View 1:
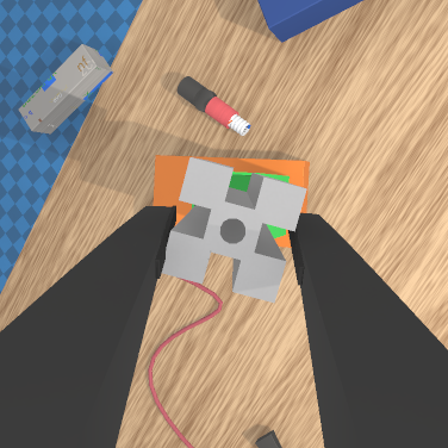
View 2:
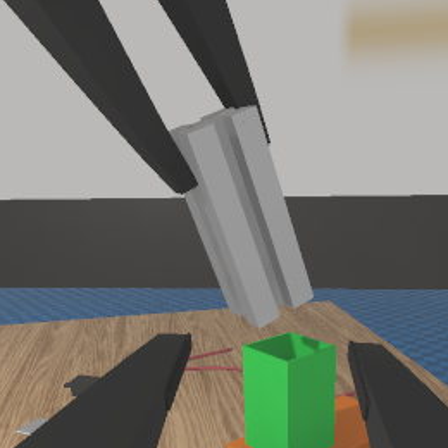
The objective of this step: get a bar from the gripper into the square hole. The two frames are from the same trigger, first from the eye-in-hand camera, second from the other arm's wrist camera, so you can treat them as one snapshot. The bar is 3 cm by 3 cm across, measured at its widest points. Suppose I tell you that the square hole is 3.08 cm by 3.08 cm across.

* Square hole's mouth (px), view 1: (224, 206)
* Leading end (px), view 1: (233, 204)
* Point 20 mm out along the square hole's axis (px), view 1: (207, 208)
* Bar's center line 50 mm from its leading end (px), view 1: (233, 217)
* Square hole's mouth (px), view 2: (289, 345)
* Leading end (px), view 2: (270, 304)
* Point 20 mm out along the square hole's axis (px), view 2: (288, 307)
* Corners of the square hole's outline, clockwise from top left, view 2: (245, 345), (290, 332), (332, 345), (287, 361)
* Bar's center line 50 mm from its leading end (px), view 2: (235, 203)
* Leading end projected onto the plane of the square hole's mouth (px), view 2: (271, 353)
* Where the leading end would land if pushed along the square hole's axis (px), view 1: (252, 203)
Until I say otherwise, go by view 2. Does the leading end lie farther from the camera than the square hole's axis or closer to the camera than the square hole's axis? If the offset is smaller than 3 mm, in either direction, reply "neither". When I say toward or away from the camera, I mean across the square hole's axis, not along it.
Closer
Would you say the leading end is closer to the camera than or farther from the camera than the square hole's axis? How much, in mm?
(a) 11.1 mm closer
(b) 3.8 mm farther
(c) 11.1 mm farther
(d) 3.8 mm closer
a
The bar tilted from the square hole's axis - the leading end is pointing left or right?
Right
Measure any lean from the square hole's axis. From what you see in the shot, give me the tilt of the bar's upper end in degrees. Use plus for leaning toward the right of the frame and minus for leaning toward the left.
-16°
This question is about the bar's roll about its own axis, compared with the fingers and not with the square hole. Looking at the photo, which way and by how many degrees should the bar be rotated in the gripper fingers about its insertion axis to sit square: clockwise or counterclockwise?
counterclockwise, 12°
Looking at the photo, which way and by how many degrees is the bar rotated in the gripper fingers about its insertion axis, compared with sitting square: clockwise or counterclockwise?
clockwise, 12°
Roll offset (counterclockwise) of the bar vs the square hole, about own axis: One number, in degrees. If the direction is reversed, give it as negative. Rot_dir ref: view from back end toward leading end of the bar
-12
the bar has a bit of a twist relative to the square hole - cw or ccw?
cw
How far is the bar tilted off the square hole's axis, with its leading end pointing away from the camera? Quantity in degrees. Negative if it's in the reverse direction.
+13
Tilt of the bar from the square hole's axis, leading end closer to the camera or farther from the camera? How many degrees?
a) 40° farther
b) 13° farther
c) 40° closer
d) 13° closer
b
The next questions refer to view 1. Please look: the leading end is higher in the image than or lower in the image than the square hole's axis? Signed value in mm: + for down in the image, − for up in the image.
-0.5
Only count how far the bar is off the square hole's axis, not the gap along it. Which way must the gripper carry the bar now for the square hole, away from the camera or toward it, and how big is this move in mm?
Away from the camera, 14.0 mm.
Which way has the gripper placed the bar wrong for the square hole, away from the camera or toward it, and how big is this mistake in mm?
Toward the camera, 14.0 mm.
